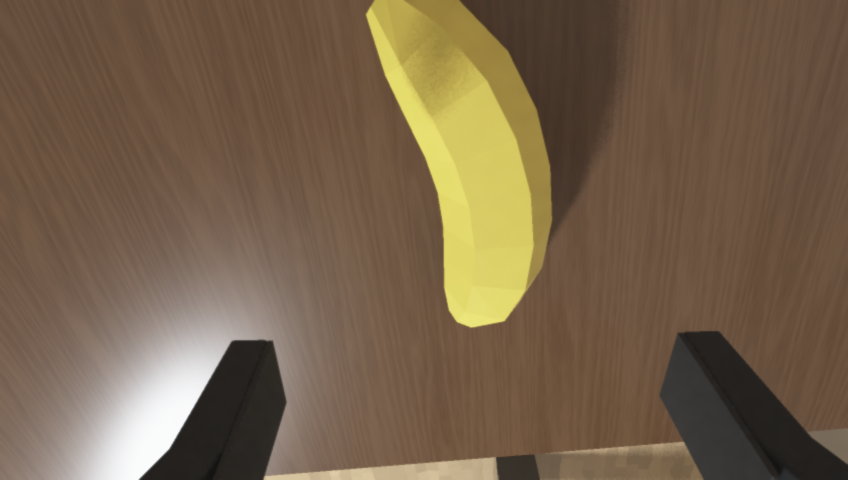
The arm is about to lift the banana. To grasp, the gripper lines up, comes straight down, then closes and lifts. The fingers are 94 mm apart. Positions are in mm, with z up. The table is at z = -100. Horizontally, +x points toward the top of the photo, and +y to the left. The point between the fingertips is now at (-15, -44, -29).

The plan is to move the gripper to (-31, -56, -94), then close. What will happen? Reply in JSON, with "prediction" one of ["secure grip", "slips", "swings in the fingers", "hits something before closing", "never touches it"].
{"prediction": "secure grip"}

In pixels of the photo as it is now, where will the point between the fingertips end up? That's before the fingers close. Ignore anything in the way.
(488, 275)

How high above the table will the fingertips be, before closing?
6 mm

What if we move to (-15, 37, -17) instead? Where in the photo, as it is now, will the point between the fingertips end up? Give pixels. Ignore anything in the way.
(115, 406)

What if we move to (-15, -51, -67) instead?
(486, 280)
